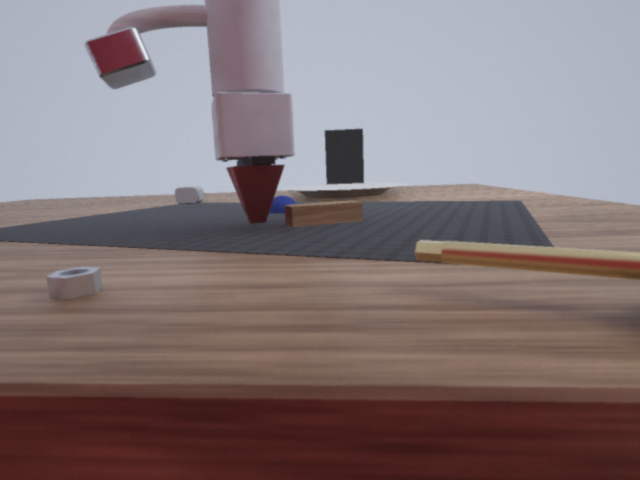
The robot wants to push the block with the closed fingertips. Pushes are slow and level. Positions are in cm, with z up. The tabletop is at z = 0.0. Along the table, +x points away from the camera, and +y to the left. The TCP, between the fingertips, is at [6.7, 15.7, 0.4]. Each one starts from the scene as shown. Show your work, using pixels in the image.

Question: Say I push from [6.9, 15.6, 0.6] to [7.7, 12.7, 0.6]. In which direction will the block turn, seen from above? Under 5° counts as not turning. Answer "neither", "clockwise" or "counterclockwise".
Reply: Center of mass: [323, 213]
Path: [258, 220] to [295, 217]
The line of the push goes through the center of mass.
That leaves almost no lever to turn it.
Answer: neither

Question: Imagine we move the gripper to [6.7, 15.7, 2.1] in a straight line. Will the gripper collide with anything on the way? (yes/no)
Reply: Path of the gripper's tip: [257, 222] to [255, 201]
Height above the table: 0.4 cm to 2.1 cm
Nothing is in the way.
Answer: no

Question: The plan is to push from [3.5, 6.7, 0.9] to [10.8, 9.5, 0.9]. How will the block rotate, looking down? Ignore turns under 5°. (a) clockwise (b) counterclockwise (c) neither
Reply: Center of mass: [323, 213]
Path: [375, 217] to [333, 208]
Looking along the push, its line passes 1.7 cm right of the center of mass.
Pushing on the right turns it counterclockwise.
Answer: b

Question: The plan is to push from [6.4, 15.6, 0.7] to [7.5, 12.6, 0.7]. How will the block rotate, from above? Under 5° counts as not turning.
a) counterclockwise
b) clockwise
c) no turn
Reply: Center of mass: [323, 213]
Path: [258, 219] to [295, 216]
The line of the push goes through the center of mass.
That leaves almost no lever to turn it.
Answer: c

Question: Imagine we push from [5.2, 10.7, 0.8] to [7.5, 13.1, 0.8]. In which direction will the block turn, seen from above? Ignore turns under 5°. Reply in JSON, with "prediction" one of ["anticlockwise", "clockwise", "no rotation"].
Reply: Center of mass: [323, 213]
Path: [319, 217] to [289, 215]
Looking along the push, its line passes 2.6 cm left of the center of mass.
Pushing on the left turns it clockwise.
Answer: {"prediction": "clockwise"}

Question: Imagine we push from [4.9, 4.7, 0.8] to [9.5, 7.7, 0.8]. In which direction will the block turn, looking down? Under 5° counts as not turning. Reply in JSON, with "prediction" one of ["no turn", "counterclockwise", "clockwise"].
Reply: Center of mass: [323, 213]
Path: [398, 215] to [354, 210]
Looking along the push, its line passes 2.8 cm right of the center of mass.
Pushing on the right turns it counterclockwise.
Answer: {"prediction": "counterclockwise"}

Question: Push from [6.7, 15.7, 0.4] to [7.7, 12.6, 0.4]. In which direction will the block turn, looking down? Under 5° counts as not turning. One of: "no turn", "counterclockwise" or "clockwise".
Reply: Center of mass: [323, 213]
Path: [257, 222] to [296, 219]
The line of the push goes through the center of mass.
That leaves almost no lever to turn it.
Answer: no turn

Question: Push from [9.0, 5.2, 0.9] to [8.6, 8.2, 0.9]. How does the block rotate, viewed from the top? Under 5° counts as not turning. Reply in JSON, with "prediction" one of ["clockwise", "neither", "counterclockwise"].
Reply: Center of mass: [323, 213]
Path: [384, 209] to [348, 210]
The line of the push goes through the center of mass.
That leaves almost no lever to turn it.
Answer: {"prediction": "neither"}
